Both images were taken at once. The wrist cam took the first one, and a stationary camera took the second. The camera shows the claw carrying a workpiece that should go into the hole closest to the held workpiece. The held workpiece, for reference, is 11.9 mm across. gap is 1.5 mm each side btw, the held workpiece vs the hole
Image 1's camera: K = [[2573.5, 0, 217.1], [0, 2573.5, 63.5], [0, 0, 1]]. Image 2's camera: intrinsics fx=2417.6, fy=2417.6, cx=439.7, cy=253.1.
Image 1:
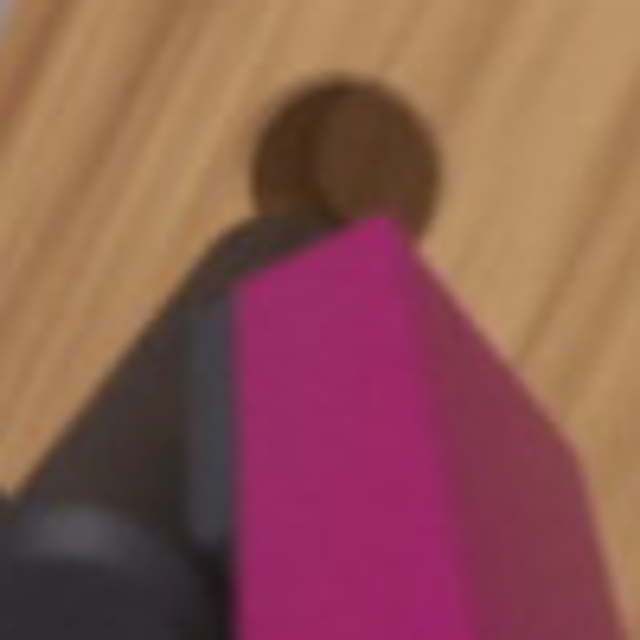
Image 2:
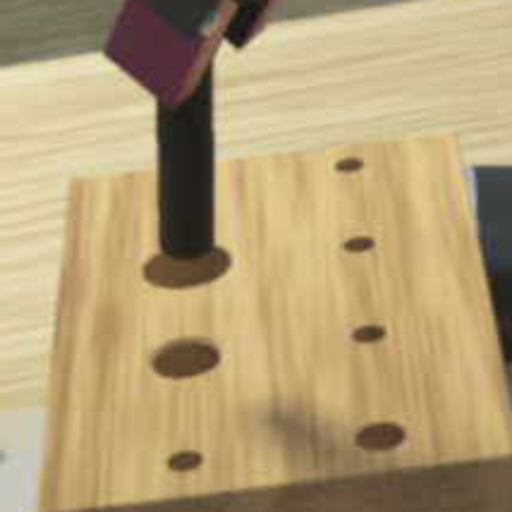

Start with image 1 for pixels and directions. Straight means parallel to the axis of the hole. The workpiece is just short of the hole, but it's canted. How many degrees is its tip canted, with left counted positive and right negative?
+7°

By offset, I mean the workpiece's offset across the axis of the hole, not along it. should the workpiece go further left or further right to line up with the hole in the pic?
further left

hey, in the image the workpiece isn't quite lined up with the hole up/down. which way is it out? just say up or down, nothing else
down

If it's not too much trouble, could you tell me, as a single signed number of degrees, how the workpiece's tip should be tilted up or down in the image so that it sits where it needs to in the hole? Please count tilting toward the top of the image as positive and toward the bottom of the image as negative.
-4°

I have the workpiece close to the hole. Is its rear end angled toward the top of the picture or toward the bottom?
Bottom
